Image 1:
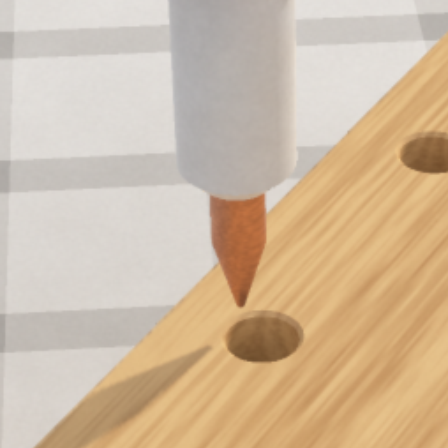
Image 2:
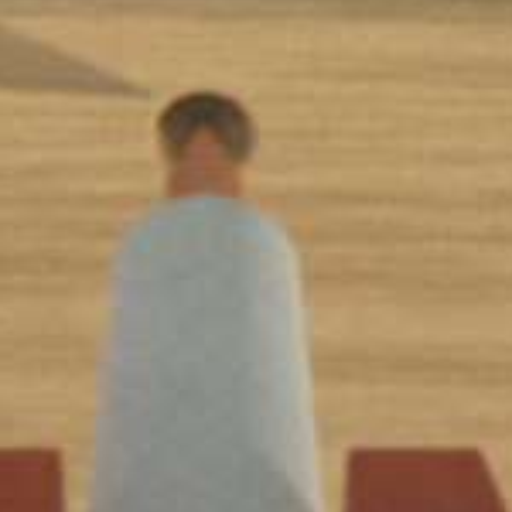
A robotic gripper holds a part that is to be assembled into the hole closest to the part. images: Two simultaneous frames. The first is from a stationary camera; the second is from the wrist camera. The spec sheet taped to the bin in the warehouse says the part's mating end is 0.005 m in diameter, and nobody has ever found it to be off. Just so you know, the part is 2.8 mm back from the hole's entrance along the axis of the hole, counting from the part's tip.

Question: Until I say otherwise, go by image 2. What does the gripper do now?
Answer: Move the part 2 mm away from the viewer. Then push it straight in.
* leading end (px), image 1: (240, 305)
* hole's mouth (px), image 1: (262, 336)
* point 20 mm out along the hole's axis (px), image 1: (259, 158)
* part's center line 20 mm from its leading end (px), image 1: (235, 125)
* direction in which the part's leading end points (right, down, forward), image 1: [0.01, 0.76, 0.65]
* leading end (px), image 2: (204, 130)
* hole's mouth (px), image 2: (202, 138)
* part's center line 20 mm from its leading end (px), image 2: (204, 313)
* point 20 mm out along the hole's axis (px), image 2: (207, 315)
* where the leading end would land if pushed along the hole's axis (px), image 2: (203, 109)
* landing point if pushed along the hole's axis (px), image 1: (241, 328)
